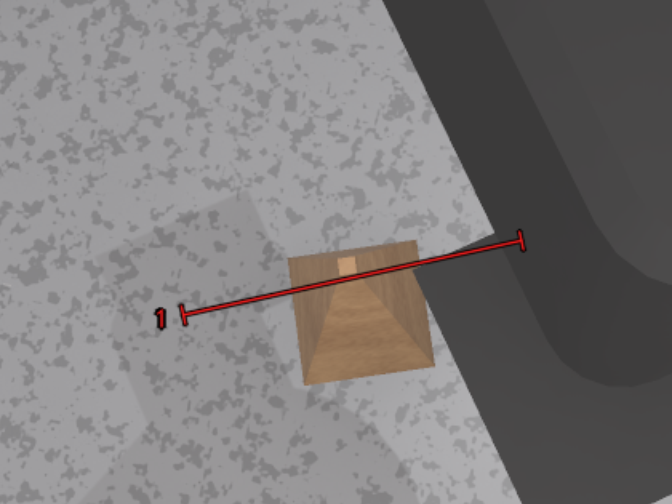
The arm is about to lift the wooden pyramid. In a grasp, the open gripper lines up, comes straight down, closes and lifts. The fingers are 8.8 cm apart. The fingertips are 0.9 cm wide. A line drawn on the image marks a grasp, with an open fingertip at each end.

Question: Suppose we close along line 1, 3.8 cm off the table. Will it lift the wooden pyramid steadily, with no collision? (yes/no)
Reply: yes
